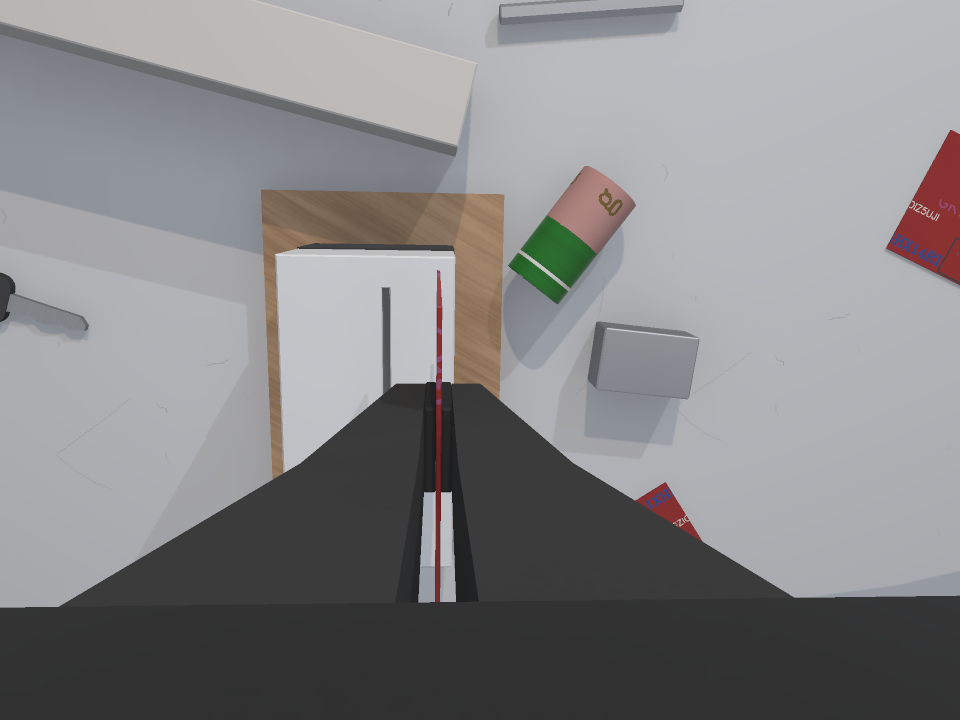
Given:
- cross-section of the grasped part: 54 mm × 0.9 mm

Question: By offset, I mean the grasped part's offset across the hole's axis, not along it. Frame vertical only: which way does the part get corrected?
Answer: Toward the bottom
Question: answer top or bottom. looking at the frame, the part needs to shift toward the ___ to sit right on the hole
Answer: bottom
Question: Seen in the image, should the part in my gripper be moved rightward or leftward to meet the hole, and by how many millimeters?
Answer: Leftward, 16.2 mm
